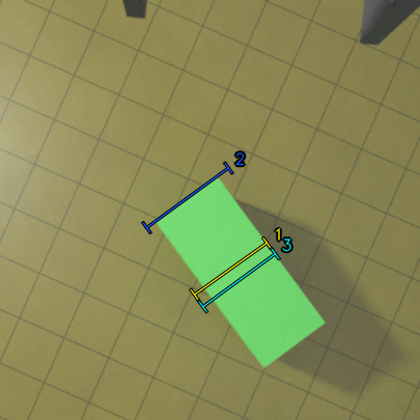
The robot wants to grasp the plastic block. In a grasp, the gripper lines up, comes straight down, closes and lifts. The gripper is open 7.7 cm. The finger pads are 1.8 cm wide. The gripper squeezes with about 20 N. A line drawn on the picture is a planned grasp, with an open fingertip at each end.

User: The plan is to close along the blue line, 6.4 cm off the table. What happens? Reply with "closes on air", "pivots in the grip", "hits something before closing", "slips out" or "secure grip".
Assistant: pivots in the grip
